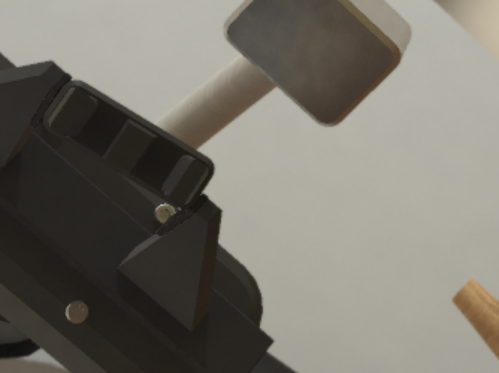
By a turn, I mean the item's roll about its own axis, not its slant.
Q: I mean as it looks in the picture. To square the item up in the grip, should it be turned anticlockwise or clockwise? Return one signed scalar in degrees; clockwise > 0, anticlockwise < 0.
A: 10
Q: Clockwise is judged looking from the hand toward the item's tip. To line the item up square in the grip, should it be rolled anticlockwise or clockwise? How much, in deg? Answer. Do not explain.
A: 10° anticlockwise
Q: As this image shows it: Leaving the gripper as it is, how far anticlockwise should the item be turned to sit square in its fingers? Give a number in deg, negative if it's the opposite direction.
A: -10
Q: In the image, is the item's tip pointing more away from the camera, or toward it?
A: Toward
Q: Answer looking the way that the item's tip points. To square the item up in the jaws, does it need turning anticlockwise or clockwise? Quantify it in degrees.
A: 10° anticlockwise
